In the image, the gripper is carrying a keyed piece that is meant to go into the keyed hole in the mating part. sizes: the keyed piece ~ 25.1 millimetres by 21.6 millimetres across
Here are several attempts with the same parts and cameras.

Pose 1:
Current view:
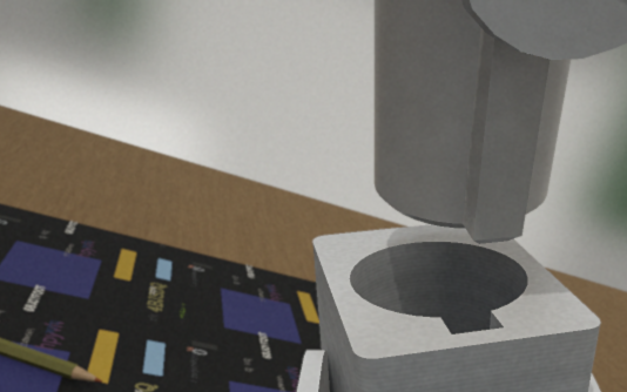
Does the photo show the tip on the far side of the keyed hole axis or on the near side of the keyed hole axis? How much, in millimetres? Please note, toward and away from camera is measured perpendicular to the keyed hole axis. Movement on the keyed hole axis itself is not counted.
far side, 7.8 mm

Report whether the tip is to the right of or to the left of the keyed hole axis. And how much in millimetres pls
right, 2.3 mm

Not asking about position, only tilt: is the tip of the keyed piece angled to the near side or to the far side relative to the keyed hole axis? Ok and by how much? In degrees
far side, 7 degrees
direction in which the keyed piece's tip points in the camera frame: [-0.01, 0.78, 0.63]
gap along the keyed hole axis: 8.0 mm

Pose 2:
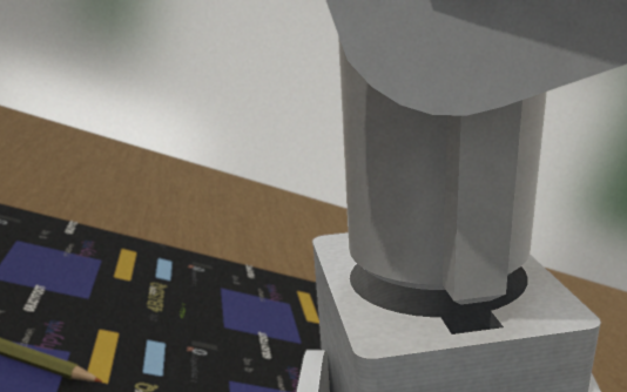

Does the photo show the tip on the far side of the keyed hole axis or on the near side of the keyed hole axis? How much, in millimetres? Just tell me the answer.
0.0 mm

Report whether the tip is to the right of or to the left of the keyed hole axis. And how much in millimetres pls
0.0 mm

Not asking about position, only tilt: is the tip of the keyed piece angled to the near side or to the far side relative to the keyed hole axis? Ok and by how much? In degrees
0 degrees
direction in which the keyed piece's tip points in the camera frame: [0.02, 0.85, 0.52]
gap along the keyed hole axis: 2.7 mm

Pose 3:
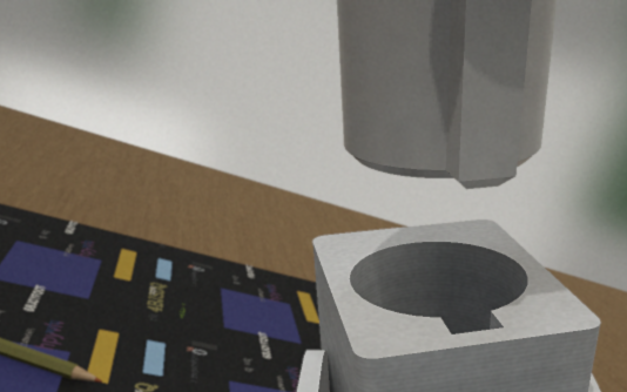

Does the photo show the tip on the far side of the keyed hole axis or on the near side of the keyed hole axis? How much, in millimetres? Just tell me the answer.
0.0 mm

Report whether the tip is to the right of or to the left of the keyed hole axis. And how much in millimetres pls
0.0 mm

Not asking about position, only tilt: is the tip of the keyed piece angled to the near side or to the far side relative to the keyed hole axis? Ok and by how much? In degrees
0 degrees
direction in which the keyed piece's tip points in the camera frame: [0.02, 0.85, 0.53]
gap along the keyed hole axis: 15.0 mm

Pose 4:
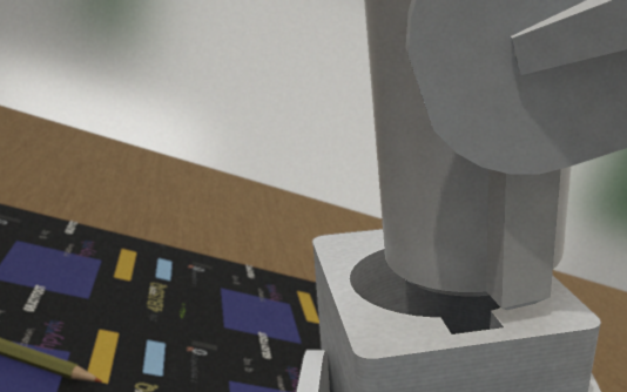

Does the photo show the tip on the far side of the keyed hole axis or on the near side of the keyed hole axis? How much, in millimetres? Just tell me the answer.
far side, 1.8 mm

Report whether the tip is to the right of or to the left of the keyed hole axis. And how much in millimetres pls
right, 4.2 mm

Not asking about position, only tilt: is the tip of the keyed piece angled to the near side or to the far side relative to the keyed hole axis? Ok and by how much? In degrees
far side, 3 degrees
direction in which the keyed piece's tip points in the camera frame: [0.08, 0.82, 0.57]
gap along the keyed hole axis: 1.7 mm

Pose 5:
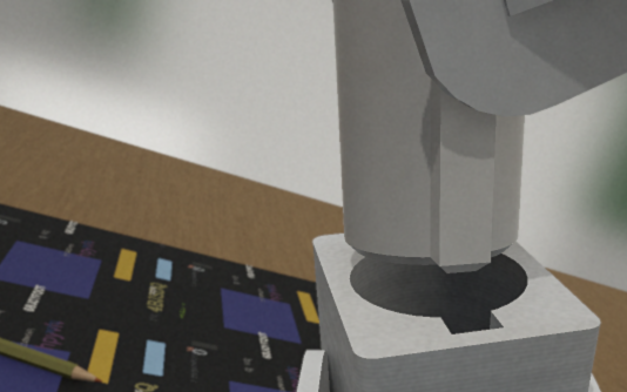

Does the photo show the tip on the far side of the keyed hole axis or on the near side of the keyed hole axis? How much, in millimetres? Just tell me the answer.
far side, 3.6 mm

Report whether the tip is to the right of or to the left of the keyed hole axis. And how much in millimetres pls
left, 1.0 mm

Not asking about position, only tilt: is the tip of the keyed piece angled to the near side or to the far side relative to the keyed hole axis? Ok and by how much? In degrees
near side, 9 degrees
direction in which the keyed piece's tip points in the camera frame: [0.03, 0.92, 0.39]
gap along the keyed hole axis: 2.5 mm

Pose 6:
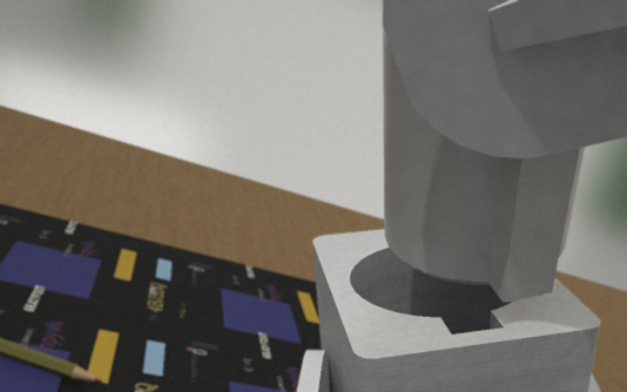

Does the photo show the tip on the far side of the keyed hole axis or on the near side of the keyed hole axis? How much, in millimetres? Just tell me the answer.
far side, 1.3 mm

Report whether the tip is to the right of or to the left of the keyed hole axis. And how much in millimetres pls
right, 4.1 mm

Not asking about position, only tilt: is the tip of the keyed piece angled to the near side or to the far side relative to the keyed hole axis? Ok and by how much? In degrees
far side, 9 degrees
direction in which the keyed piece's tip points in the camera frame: [0.01, 0.76, 0.65]
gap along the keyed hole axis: 4.2 mm

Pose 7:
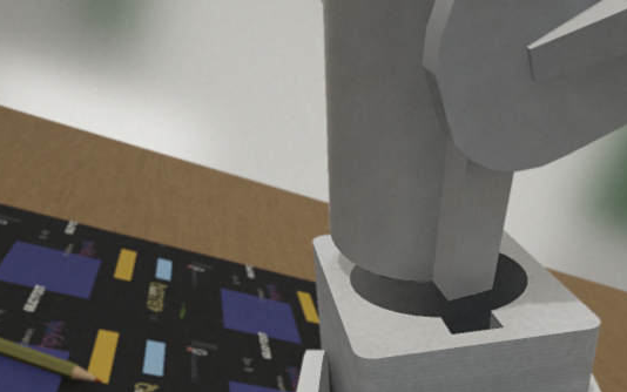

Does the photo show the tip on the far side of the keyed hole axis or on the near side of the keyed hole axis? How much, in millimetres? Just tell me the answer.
far side, 5.0 mm

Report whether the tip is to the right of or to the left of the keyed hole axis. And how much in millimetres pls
left, 3.0 mm

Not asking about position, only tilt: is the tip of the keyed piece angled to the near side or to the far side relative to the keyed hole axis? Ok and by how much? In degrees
far side, 13 degrees
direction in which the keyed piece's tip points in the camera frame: [-0.03, 0.71, 0.71]
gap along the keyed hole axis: 3.2 mm

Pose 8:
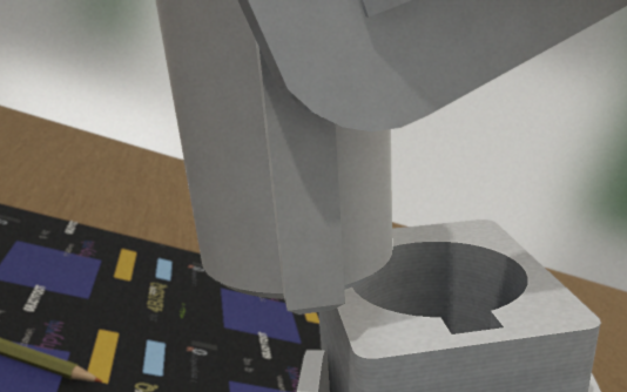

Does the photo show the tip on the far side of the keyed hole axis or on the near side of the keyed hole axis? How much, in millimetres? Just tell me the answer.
near side, 3.5 mm

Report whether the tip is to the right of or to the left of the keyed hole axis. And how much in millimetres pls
left, 16.5 mm

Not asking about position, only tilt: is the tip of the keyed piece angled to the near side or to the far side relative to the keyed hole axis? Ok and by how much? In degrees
0 degrees
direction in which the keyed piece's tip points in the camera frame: [0.02, 0.85, 0.53]
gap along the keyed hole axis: 4.0 mm
